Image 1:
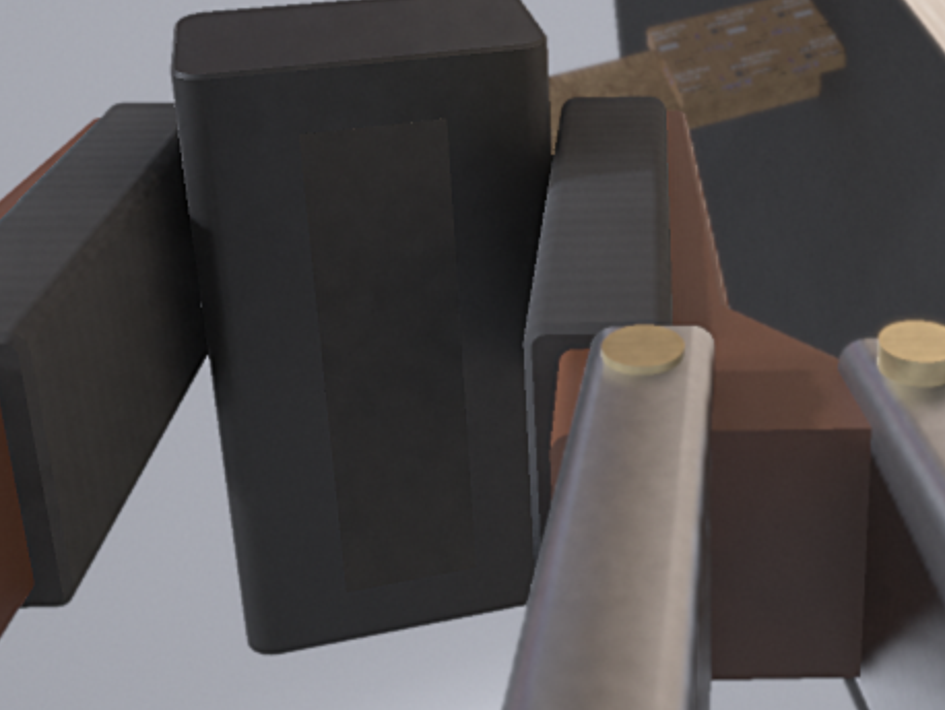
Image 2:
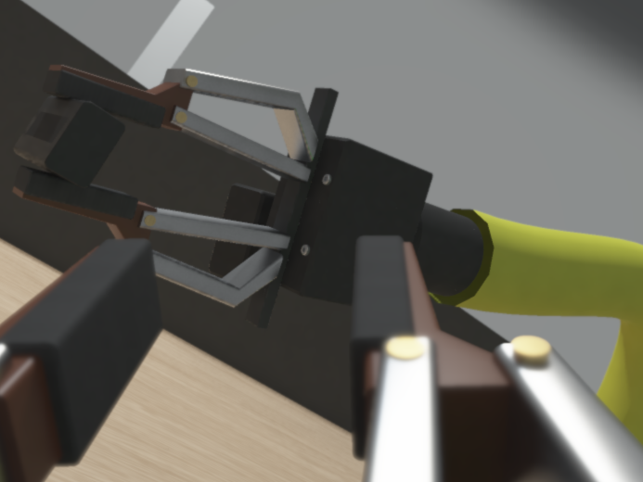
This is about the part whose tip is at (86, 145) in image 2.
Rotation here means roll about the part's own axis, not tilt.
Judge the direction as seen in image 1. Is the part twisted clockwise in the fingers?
No
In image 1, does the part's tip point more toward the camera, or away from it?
Away
